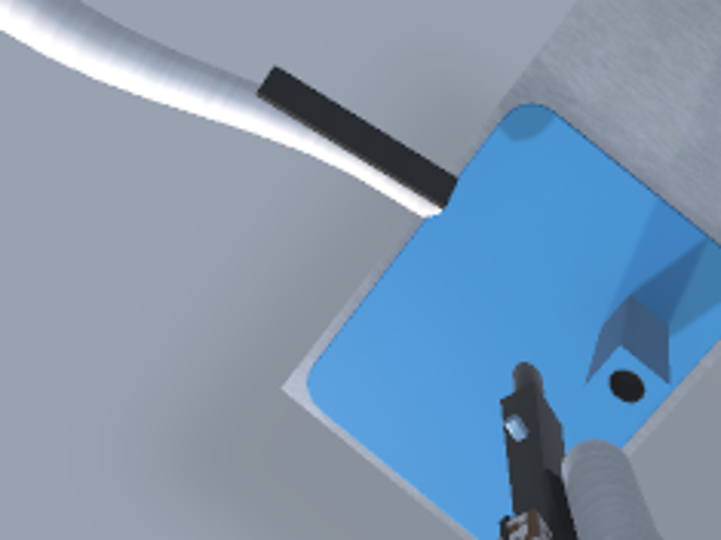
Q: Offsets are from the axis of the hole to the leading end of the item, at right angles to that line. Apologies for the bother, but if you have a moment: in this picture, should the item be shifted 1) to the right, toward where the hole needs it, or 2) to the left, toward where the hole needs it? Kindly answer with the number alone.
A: 1
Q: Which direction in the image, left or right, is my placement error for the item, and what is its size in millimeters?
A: Left, 13.9 mm
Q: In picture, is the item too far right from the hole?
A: No
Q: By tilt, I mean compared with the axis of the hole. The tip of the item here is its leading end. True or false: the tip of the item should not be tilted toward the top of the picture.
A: True
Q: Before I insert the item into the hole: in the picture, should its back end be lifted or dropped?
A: Lifted
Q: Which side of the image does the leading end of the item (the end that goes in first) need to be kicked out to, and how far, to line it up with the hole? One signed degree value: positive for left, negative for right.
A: -9°
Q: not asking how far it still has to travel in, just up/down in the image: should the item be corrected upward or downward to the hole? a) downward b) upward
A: a
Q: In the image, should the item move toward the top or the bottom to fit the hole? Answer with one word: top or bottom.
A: bottom
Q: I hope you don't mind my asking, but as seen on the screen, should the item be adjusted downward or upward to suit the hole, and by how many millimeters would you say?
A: Downward, 6.3 mm
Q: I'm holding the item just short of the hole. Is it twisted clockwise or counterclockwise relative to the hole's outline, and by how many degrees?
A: Clockwise, 21 degrees.
